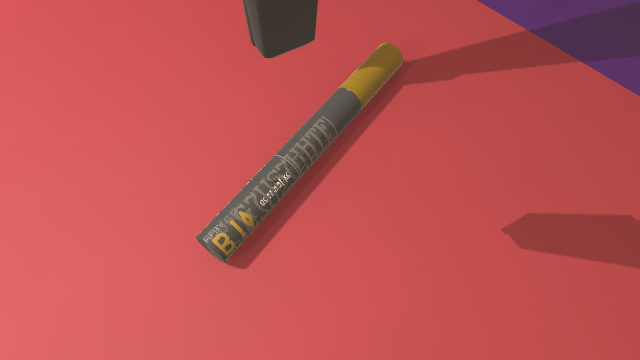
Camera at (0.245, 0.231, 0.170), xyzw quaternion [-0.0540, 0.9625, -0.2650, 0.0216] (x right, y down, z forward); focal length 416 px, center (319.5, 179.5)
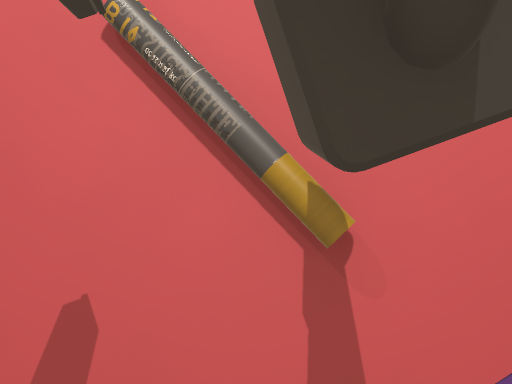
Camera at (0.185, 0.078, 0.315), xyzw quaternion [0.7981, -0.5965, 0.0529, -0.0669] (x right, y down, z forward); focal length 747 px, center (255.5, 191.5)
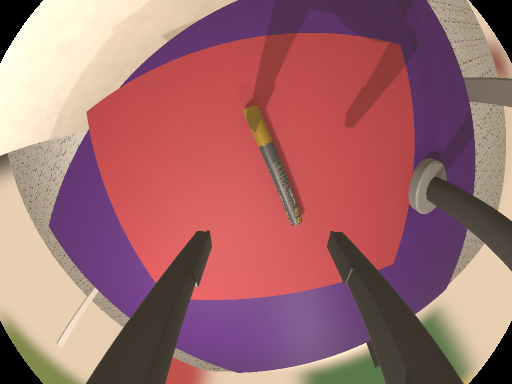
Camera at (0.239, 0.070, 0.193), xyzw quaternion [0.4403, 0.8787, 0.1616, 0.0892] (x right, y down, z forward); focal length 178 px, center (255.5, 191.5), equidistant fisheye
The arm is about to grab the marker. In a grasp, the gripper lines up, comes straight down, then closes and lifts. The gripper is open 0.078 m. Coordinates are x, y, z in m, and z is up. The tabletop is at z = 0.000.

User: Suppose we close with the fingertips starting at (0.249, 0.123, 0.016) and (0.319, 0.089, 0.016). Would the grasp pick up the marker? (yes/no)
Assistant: no
